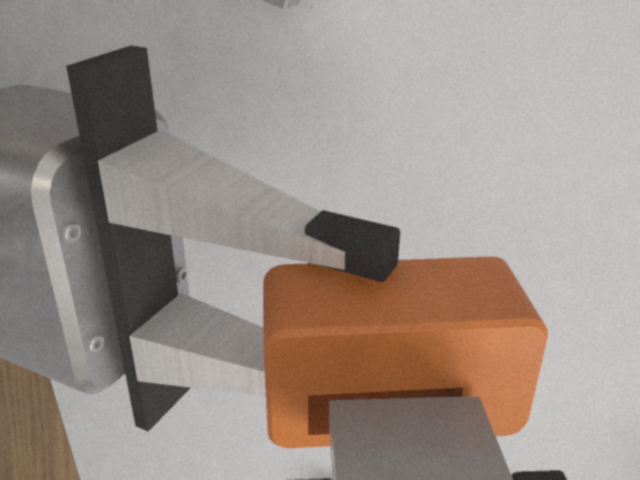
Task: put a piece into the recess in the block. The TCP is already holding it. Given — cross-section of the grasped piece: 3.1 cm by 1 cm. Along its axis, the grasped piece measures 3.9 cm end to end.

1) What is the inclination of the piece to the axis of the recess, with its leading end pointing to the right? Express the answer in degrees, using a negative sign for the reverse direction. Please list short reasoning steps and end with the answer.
Leading end at (403,414)
10 mm back along its center line: (411,449)
If it were straight, that would be at (412,452)
The difference has a component of 1.1 px to the left
At about 5.1 px/mm, that's 1.1 / 5.1 = 0.2 mm
Its back end leans asin(0.2 / 10) = 1° that way, so its leading end points to the right
Answer: 1

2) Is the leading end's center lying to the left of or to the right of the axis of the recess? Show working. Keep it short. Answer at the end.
Leading end at (403,414), recess at (384,411)
Gap along the axis ≈ 1.0 mm
Pushed straight in, it lands at (402,411)
Its miss has a component of 16.9 px to the right
Scale that way ≈ 4.74 px/mm
Offset = 16.9 / 4.74 = 3.6 mm
Answer: Right

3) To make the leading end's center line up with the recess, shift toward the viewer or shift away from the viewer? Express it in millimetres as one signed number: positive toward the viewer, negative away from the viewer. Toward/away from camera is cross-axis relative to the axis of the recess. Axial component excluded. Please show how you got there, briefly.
Leading end at (403,414), recess at (384,411)
Gap along the axis ≈ 1.0 mm
Pushed straight in, it lands at (402,411)
Its miss has a component of 3.8 px away from the viewer
Scale that way ≈ 3.41 px/mm
Offset = 3.8 / 3.41 = 1.1 mm
Answer: 1.1

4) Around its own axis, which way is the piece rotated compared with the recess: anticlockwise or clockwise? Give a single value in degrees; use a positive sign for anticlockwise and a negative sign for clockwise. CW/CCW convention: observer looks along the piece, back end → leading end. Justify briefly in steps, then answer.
Across its leading end, its midline runs from (332,416) to (472,412)
Matched to the recess, that would run from (332,416) to (472,413)
So it's rolled about 0°
Answer: 0

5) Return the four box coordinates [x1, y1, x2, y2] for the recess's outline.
[307, 387, 463, 435]

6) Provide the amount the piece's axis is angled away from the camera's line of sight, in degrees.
42

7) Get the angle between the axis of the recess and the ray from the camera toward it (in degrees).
46
